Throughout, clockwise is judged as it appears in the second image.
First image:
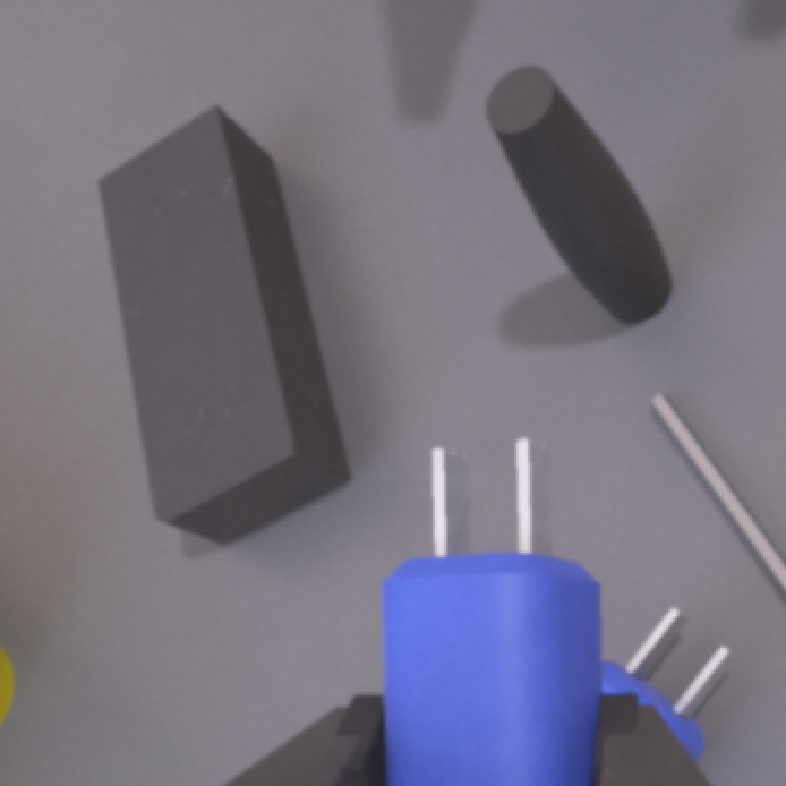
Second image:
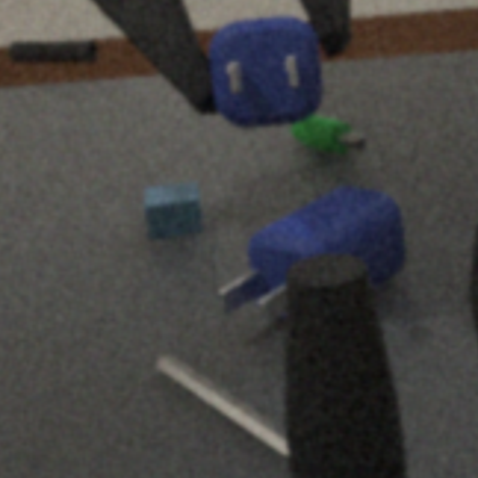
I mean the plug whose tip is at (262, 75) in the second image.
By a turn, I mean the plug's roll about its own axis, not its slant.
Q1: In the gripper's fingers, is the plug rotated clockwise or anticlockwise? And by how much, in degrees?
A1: clockwise, 20 degrees
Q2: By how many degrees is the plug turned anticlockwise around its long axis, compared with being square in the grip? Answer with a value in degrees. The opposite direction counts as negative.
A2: -20
